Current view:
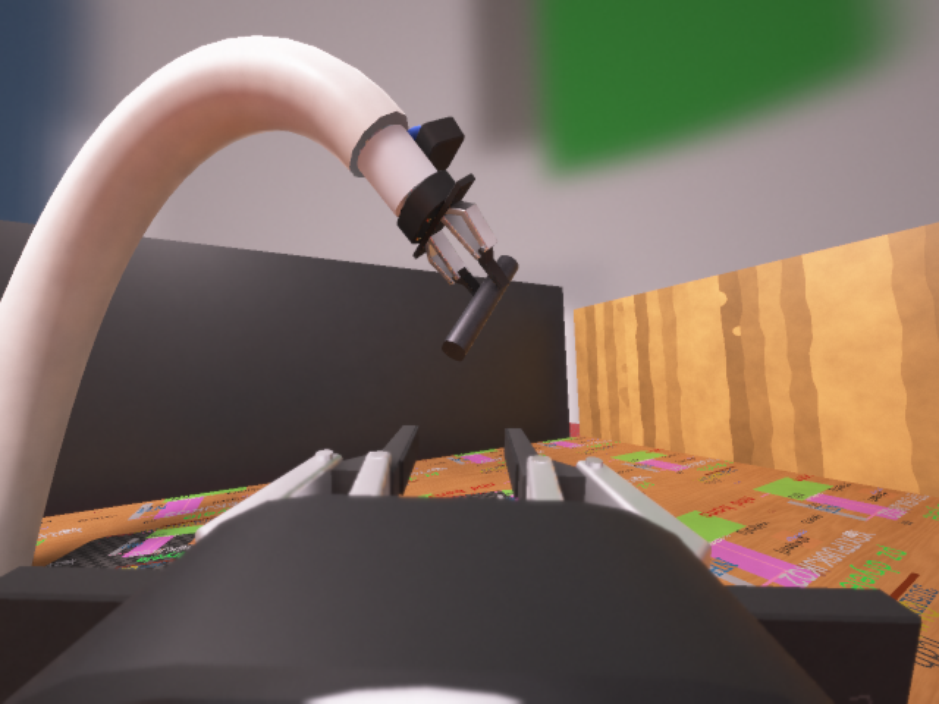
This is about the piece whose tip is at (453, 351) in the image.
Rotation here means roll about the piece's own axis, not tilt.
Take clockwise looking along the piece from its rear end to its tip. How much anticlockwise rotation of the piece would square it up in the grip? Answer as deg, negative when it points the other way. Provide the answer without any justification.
14
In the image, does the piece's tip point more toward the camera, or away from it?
Toward
